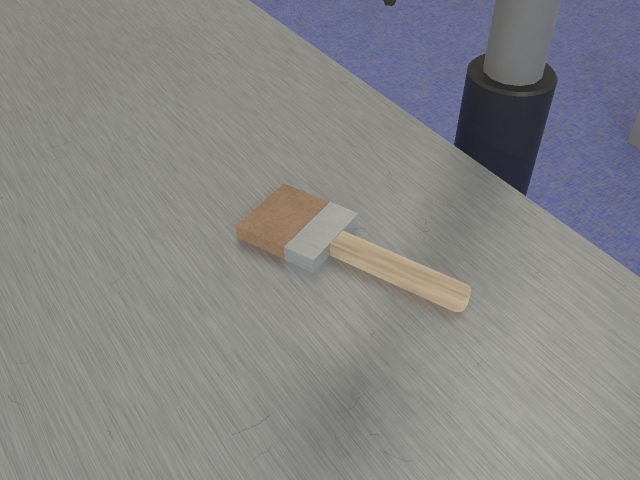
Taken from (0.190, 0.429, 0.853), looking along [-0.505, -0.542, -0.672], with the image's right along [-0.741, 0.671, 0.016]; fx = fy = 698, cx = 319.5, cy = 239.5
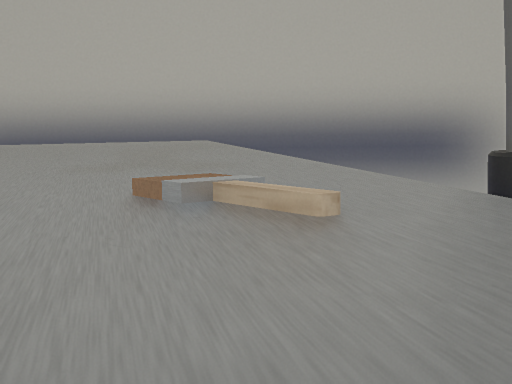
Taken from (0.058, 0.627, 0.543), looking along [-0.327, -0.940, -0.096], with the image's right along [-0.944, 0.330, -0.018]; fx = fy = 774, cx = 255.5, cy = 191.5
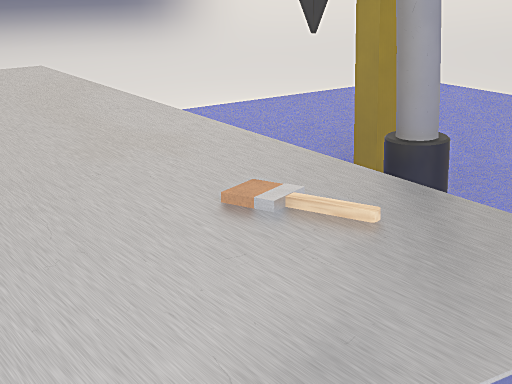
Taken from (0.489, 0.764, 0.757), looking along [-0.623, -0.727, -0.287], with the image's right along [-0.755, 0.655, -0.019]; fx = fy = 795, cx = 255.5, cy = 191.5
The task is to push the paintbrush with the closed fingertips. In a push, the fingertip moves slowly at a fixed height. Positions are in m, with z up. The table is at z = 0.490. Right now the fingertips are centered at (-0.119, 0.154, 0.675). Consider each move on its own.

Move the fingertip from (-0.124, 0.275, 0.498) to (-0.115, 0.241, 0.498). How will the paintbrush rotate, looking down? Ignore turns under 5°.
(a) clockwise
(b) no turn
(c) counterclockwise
b

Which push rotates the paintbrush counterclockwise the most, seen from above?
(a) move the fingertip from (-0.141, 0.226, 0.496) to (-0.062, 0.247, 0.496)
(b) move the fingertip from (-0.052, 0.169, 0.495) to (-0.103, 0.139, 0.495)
(b)

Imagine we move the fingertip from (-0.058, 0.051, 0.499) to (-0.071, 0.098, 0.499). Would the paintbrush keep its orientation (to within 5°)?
Yes.

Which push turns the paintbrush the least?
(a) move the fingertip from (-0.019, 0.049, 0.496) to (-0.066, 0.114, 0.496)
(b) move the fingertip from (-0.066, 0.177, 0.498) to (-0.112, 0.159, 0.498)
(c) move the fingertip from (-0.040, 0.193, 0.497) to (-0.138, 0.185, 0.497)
(a)

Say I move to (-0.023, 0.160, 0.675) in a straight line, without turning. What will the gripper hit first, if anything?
Nothing

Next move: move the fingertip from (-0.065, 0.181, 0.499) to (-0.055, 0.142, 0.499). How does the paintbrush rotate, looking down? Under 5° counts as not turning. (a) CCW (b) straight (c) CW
c
